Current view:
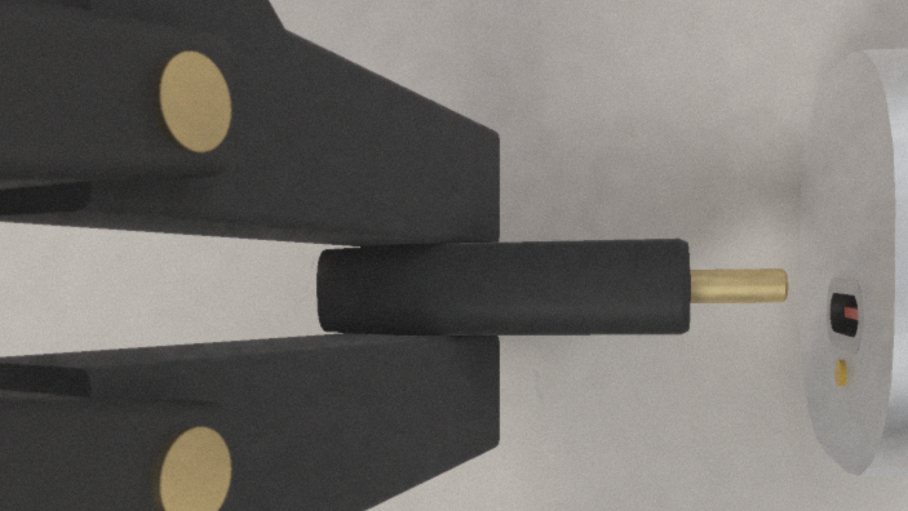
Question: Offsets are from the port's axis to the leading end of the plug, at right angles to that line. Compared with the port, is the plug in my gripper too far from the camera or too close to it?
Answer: It's too far from the camera.
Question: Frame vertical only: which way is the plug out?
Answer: Toward the top
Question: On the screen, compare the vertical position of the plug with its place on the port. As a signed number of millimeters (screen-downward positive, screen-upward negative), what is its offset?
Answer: -2 mm
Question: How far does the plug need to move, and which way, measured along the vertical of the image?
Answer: 2 mm toward the bottom
